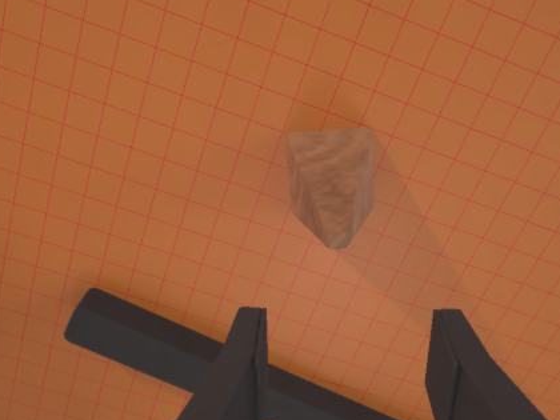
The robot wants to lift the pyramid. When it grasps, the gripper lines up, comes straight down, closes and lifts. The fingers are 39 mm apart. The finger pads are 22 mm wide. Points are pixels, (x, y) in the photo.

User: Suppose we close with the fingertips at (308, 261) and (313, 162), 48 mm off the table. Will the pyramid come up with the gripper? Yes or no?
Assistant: Yes
